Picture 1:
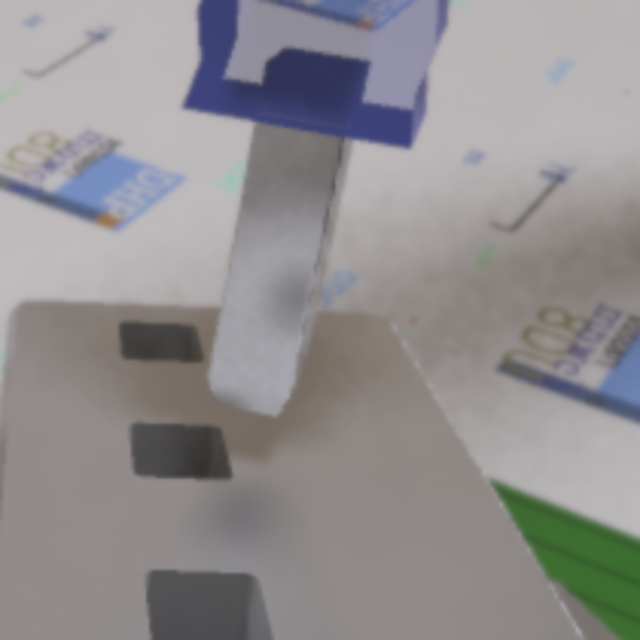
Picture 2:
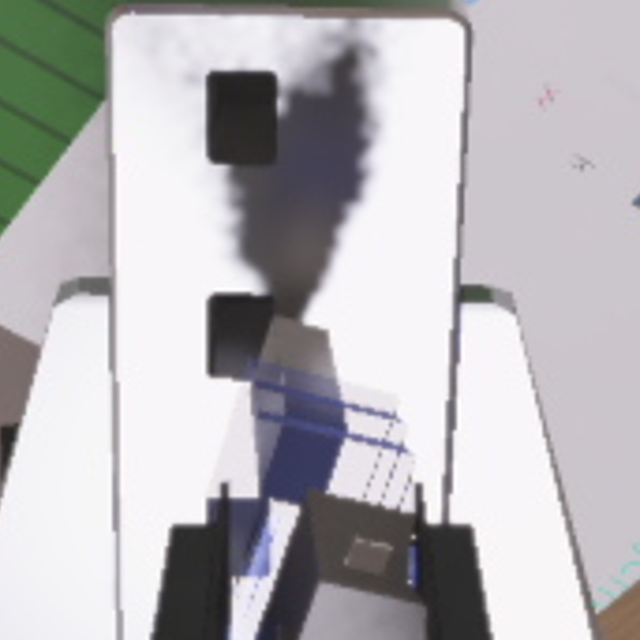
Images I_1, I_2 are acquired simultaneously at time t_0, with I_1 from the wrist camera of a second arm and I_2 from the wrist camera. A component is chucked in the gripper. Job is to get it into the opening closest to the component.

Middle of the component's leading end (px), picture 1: [253, 394]
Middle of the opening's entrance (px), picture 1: [179, 450]
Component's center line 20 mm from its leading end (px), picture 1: [311, 102]
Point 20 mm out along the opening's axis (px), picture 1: [204, 168]
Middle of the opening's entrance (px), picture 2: [239, 337]
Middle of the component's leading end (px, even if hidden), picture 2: [287, 352]
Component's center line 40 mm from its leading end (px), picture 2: [319, 570]
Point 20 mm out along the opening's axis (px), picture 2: [231, 430]
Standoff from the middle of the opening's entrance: 4.3 mm
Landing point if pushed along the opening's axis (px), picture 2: [288, 333]
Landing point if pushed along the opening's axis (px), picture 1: [246, 450]

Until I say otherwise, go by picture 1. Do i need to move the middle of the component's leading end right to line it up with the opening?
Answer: No

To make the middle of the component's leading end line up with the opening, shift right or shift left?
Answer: Left

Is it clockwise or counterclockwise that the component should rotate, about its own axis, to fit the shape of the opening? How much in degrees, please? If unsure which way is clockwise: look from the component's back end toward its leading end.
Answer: Counterclockwise, 16 deg

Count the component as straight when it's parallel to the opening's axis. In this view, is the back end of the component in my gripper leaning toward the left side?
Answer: No

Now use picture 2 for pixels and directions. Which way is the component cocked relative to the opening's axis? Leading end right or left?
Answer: Left

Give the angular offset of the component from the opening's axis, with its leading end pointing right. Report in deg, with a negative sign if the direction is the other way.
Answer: -5
